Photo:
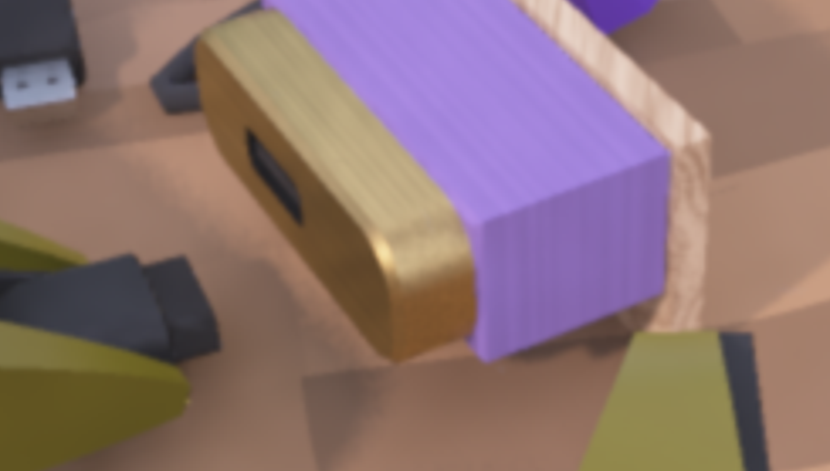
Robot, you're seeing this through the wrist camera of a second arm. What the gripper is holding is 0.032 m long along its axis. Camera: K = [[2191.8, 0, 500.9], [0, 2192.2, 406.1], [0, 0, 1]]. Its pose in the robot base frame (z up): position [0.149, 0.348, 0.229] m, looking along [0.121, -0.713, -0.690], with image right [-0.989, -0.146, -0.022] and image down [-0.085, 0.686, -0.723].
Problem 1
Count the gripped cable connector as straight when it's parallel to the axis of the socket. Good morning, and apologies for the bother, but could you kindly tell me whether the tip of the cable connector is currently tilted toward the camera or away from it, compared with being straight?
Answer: Toward
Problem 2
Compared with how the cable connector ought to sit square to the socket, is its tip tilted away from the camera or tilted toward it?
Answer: Toward it
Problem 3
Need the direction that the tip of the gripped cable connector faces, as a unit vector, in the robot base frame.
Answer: [-0.86, -0.51, 0.00]
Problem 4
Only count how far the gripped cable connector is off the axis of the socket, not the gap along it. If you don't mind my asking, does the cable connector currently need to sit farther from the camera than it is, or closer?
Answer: closer
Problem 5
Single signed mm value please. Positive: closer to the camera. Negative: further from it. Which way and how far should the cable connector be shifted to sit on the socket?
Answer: 13.9
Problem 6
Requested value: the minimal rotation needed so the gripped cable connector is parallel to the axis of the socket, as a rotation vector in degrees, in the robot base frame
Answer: [0, 0, 7]
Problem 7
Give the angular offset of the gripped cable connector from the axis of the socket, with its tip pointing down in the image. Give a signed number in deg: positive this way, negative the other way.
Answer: +5
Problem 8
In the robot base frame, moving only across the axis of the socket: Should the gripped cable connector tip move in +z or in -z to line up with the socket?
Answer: +z
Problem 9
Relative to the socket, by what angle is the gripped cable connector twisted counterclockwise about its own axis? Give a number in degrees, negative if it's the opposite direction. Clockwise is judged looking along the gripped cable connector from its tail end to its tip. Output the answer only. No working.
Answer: +5
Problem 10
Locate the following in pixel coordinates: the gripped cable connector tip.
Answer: [203, 301]
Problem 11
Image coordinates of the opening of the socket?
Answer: [273, 176]
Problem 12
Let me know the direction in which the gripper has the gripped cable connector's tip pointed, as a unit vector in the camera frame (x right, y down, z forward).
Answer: [0.93, -0.28, 0.26]
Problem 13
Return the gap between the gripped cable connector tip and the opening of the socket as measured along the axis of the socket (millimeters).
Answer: 13.4
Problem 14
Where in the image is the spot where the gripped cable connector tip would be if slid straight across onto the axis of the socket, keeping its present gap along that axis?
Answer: [191, 205]
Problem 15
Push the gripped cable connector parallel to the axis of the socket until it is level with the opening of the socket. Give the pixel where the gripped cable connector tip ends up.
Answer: [281, 272]
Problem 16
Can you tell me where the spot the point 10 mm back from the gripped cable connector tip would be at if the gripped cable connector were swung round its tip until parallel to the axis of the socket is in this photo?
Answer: [142, 324]
